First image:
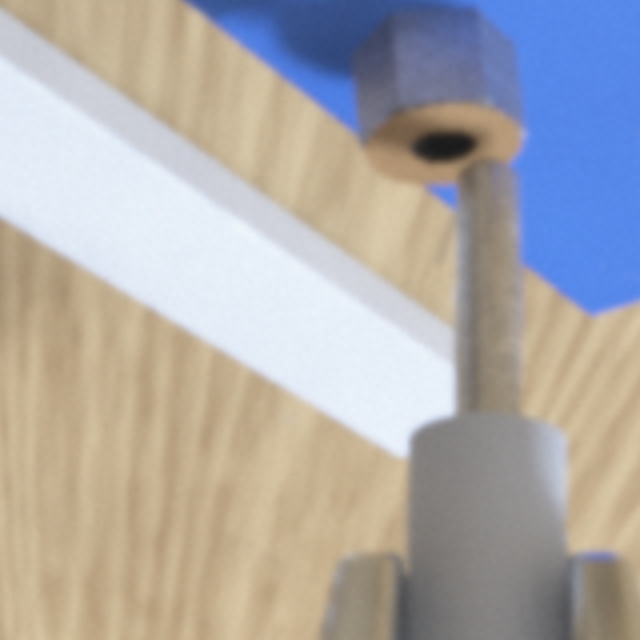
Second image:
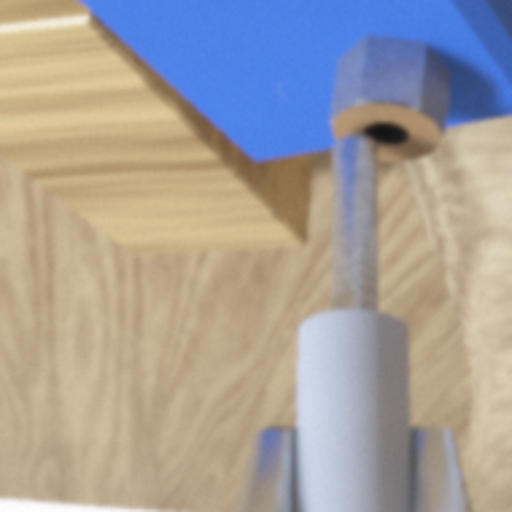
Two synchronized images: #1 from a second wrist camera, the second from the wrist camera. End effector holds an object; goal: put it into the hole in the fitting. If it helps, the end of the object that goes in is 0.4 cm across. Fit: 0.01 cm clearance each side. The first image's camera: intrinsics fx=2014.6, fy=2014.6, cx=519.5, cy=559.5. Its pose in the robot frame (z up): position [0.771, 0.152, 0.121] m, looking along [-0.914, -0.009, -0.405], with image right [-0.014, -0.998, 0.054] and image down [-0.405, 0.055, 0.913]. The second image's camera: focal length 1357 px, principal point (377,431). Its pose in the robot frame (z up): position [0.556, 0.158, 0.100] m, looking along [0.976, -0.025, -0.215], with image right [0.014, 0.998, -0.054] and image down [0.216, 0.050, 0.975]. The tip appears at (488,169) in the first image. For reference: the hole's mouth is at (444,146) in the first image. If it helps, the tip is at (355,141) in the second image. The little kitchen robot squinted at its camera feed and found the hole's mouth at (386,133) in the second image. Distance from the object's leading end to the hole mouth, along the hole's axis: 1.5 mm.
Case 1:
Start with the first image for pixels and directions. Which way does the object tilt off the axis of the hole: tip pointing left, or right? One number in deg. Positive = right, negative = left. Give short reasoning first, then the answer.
Tip at (488,169)
20 mm back along its center line: (487,473)
If it were straight, that would be at (523,472)
The difference has a component of 36.4 px left
At about 17.11 px/mm, that's 36.4 / 17.11 = 2.1 mm
Its rear end leans asin(2.1 / 20) = 6° that way, so its tip points right
So: +6
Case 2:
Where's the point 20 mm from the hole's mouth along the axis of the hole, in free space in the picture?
(476,448)
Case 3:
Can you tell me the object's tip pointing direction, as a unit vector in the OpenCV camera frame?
[0.00, -0.95, 0.31]
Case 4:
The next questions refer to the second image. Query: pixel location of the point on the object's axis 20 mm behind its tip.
(354,353)
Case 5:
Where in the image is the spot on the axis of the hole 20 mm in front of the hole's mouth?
(361,341)
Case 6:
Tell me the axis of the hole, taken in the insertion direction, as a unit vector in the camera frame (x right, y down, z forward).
[0.11, -0.94, 0.31]
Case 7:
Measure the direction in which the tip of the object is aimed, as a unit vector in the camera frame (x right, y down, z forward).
[0.00, -0.95, 0.31]
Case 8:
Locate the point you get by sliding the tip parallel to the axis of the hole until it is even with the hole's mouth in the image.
(357,126)
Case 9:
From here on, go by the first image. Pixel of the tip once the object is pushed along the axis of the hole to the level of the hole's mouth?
(486,147)
